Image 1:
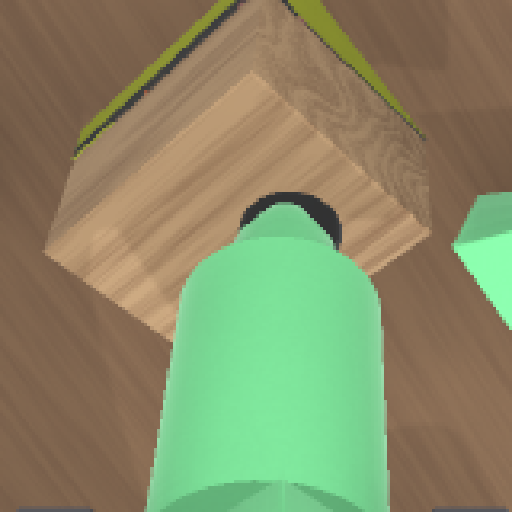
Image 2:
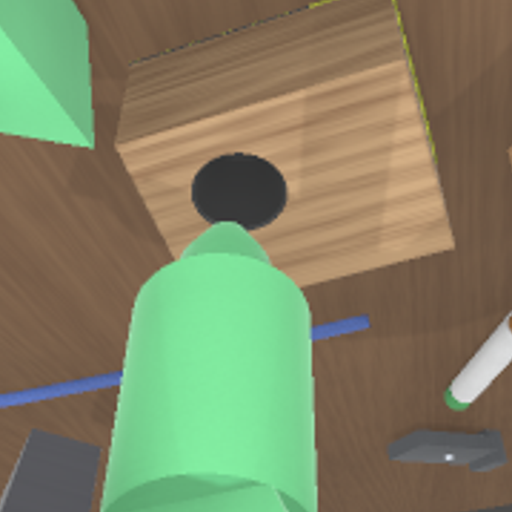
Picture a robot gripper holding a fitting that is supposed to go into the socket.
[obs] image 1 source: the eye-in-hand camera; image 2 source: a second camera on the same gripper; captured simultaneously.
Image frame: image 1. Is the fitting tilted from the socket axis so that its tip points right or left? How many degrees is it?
Left, 0.7°
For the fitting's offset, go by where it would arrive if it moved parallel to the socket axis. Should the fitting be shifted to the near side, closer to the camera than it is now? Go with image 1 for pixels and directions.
No
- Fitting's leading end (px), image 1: (285, 221)
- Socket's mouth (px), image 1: (291, 233)
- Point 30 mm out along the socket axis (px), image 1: (281, 364)
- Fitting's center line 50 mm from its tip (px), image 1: (270, 476)
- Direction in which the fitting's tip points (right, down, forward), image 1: [0.00, -0.67, 0.74]
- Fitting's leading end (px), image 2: (226, 237)
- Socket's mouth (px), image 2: (239, 193)
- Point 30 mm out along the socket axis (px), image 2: (235, 311)
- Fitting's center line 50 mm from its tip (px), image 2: (213, 466)
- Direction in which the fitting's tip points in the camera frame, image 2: [0.00, -0.67, 0.74]
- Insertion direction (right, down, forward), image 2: [-0.01, -0.68, 0.74]
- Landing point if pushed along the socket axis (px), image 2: (227, 220)
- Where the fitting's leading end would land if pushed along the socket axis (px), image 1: (287, 202)
